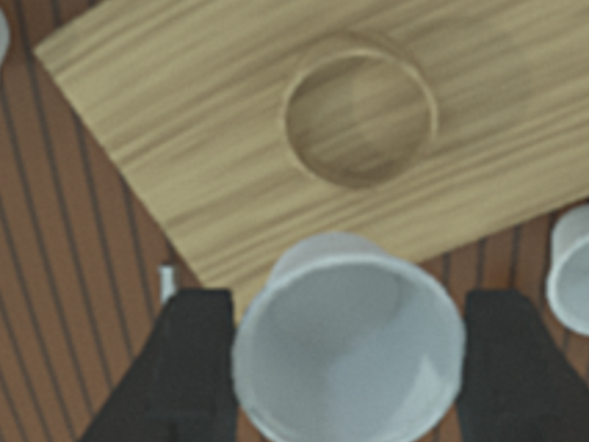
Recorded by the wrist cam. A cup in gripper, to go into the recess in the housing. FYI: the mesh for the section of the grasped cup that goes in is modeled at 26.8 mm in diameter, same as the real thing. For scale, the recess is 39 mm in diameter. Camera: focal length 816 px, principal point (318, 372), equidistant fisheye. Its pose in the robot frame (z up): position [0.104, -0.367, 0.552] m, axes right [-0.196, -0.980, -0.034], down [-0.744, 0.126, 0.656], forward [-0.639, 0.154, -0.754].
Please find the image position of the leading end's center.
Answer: (334, 295)
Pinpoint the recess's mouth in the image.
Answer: (358, 124)
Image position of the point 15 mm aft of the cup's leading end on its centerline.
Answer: (342, 330)
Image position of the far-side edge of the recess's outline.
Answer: (357, 188)
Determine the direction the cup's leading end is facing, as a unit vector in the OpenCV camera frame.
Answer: [-0.08, -0.50, 0.86]
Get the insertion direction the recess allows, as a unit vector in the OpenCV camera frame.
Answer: [0.03, -0.66, 0.75]
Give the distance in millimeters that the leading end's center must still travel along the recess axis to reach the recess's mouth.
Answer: 69.7 mm
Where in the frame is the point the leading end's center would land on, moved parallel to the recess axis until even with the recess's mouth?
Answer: (338, 145)
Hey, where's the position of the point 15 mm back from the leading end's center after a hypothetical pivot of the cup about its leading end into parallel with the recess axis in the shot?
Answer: (332, 343)
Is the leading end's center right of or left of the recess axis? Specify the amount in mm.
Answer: 5.3 mm left
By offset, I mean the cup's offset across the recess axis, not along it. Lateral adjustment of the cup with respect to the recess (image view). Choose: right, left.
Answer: Right
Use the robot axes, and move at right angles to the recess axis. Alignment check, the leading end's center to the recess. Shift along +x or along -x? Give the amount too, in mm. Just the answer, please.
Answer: 5.5 mm +x
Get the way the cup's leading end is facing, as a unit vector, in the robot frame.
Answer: [-0.16, 0.15, -0.98]
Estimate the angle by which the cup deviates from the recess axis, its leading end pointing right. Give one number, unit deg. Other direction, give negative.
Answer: -6.9
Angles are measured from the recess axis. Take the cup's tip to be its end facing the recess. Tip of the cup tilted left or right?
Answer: Left
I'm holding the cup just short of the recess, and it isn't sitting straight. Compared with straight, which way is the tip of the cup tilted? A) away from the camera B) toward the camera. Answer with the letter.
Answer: A
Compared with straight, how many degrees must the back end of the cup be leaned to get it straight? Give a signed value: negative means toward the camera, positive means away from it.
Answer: +10.7°
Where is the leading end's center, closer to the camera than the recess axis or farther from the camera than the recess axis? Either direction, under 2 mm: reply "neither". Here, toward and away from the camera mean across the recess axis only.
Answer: farther
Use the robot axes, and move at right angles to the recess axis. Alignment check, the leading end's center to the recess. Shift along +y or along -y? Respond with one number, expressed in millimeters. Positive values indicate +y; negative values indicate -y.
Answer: -6.4
